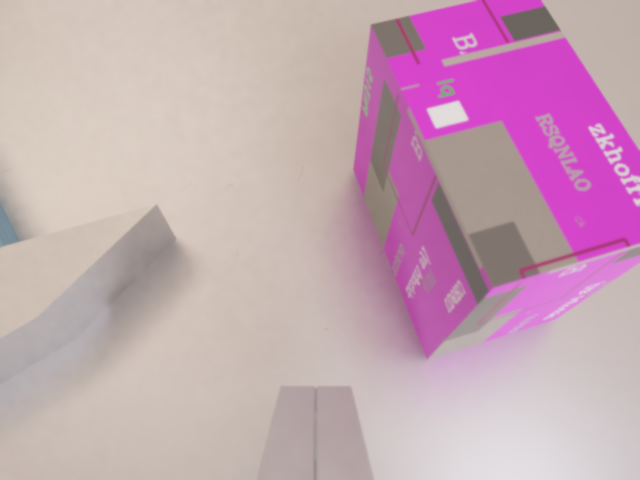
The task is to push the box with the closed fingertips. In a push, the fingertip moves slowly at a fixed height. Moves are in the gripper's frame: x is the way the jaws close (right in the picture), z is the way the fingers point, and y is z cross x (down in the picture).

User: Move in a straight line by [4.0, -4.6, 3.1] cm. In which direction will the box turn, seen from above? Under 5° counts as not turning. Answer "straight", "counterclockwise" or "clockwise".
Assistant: counterclockwise

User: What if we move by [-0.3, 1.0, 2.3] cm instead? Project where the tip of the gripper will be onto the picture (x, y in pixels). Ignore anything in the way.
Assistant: [305, 417]

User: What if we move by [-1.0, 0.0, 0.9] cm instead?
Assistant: [274, 407]

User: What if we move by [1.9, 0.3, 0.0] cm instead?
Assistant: [393, 436]

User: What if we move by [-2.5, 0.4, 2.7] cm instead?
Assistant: [230, 389]

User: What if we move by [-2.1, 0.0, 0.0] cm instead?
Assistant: [228, 424]
